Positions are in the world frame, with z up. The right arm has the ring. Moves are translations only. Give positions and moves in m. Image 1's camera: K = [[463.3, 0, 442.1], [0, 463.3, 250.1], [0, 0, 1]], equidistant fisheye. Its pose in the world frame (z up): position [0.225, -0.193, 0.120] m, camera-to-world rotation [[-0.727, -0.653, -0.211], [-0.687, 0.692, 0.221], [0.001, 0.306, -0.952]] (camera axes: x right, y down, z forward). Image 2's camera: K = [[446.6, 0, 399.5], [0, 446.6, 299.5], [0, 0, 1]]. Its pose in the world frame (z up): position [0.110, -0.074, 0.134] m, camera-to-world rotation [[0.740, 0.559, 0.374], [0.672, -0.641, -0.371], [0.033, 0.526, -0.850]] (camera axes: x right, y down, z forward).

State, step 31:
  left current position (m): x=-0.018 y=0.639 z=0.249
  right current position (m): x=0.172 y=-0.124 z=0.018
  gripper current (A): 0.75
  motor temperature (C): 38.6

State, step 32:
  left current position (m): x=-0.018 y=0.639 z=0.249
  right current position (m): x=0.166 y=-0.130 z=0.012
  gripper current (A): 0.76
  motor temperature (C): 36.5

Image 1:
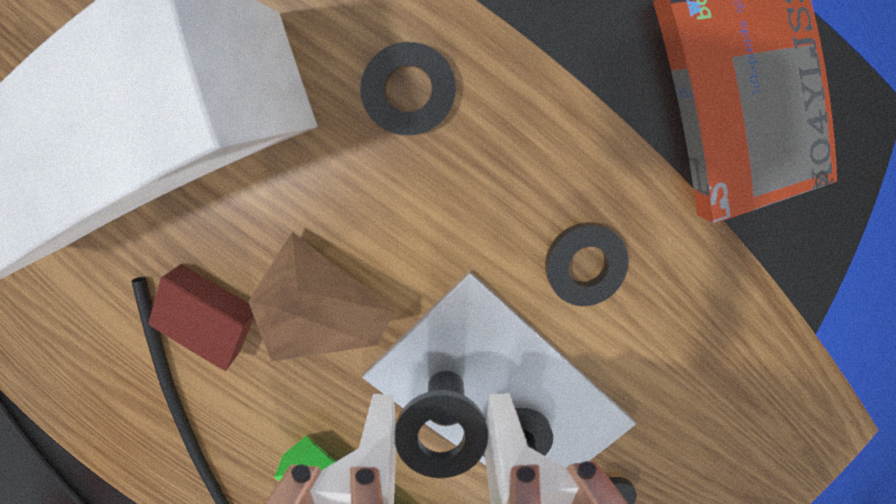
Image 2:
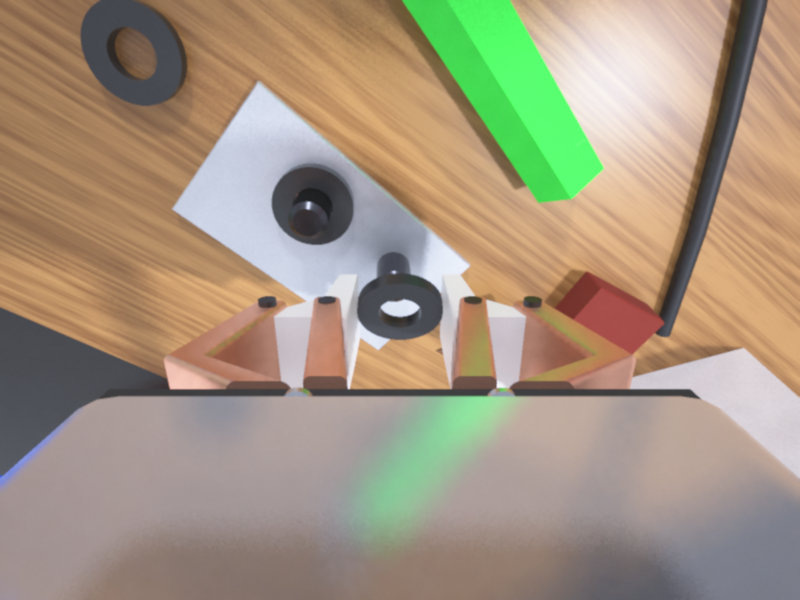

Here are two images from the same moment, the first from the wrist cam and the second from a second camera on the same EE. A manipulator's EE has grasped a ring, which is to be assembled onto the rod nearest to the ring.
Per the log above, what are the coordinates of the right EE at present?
x=0.166 y=-0.130 z=0.012
